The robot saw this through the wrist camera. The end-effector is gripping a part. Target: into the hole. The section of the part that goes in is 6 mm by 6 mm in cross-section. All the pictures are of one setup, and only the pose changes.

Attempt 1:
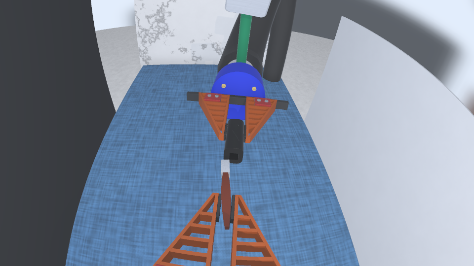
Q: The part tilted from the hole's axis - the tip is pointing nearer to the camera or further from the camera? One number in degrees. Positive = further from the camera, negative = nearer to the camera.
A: -2

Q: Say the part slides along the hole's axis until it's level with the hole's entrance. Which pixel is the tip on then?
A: (226, 156)

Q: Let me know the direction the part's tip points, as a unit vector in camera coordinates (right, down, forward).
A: [-0.05, -0.63, 0.78]

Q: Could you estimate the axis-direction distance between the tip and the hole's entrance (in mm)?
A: 6.8 mm

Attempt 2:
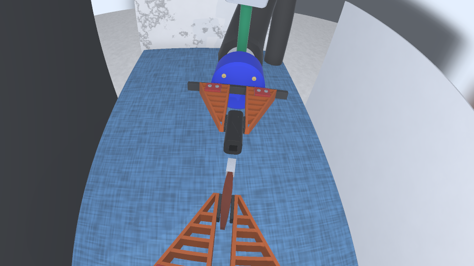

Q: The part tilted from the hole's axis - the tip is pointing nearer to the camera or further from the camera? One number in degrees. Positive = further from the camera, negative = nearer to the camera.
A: 0

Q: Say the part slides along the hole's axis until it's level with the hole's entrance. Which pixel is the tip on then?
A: (233, 145)

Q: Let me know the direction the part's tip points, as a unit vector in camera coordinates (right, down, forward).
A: [0.09, -0.66, 0.74]

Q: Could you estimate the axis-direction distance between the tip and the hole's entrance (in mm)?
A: 15.9 mm

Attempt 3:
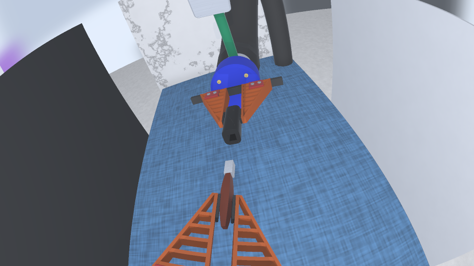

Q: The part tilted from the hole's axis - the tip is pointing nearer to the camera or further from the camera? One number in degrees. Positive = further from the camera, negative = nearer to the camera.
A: -1

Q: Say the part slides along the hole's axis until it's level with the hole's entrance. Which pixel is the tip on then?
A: (232, 138)

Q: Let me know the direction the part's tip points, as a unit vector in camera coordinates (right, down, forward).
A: [0.04, -0.61, 0.79]

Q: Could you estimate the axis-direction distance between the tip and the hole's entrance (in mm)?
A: 29.0 mm

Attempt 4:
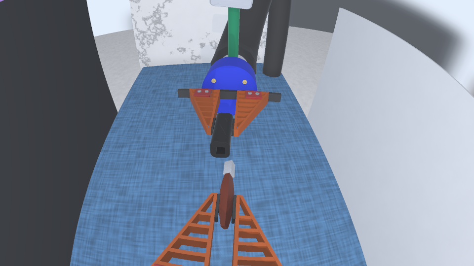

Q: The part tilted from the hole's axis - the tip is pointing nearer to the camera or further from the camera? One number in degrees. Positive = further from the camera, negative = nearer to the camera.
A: 0

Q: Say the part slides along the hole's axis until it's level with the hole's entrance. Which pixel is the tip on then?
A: (230, 157)

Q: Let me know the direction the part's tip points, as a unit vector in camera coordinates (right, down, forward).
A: [0.04, -0.60, 0.80]

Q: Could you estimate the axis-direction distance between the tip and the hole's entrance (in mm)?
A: 6.1 mm

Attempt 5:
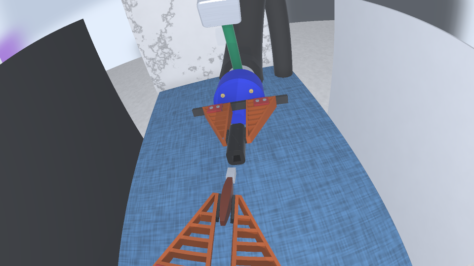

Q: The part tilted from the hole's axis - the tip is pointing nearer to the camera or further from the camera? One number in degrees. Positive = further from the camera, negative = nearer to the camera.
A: +11

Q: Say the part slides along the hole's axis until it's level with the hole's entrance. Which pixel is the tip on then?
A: (233, 157)

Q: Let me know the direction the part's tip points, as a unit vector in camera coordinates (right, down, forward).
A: [0.08, -0.41, 0.91]

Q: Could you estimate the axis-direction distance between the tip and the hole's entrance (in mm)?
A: 15.5 mm

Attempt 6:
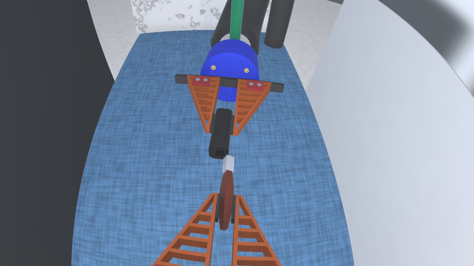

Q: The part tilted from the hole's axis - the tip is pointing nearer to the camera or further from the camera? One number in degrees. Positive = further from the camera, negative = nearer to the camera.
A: 0

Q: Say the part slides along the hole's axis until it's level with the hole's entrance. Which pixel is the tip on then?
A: (229, 153)

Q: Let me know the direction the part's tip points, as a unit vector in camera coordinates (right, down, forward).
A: [0.03, -0.74, 0.67]

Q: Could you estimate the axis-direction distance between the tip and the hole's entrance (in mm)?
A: 3.7 mm

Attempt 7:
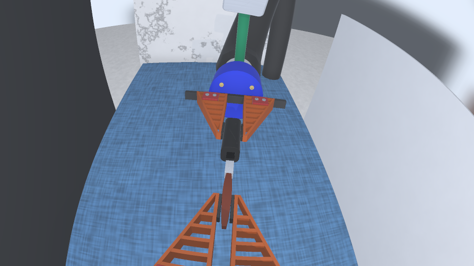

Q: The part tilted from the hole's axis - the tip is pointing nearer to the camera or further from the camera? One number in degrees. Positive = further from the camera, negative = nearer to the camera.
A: 0

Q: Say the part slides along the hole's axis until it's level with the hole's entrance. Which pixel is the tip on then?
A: (230, 155)

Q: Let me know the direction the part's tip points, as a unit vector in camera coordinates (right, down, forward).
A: [0.04, -0.60, 0.80]

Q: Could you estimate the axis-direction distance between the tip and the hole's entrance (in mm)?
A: 8.5 mm
